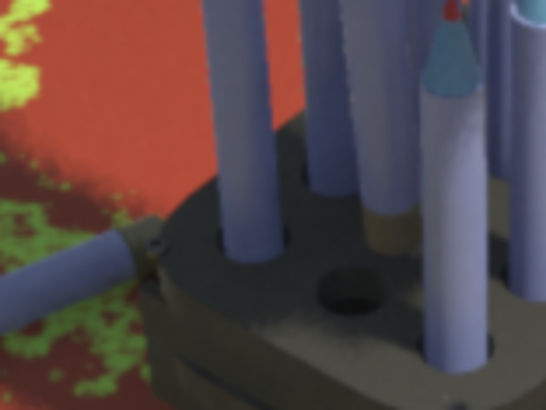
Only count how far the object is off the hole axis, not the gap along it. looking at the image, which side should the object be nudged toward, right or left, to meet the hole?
left
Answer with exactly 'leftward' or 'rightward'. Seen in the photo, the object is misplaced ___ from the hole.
rightward
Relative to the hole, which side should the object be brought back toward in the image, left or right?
Left
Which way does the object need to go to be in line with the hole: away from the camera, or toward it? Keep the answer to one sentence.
It needs to go toward the camera.
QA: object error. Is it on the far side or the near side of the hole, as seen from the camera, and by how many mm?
Far side, 3.7 mm
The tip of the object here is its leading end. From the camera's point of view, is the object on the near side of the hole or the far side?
The far side.
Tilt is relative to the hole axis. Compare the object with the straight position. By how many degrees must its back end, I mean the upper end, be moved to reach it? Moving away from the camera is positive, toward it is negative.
+2.1°
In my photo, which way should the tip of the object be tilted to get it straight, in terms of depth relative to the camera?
Toward the camera
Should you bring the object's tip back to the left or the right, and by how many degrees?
The left, 2.8°
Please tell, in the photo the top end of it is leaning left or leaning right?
left
